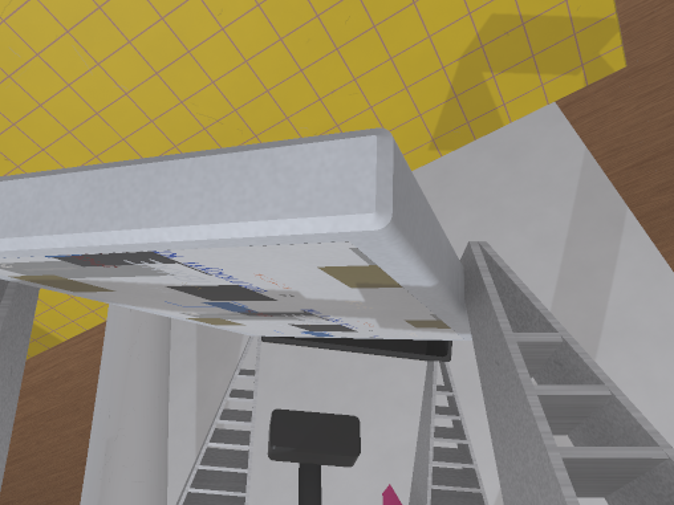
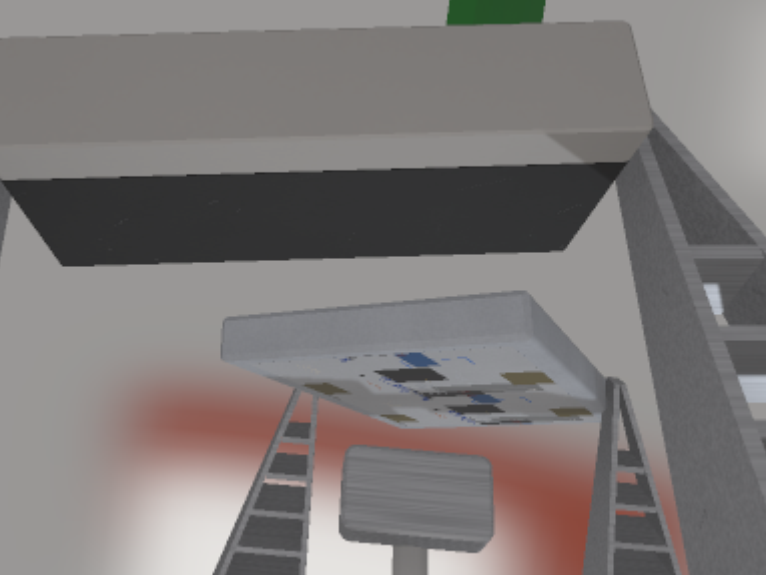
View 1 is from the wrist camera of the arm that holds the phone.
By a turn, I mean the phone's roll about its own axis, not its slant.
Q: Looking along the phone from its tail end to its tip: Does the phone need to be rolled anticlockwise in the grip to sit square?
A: Yes
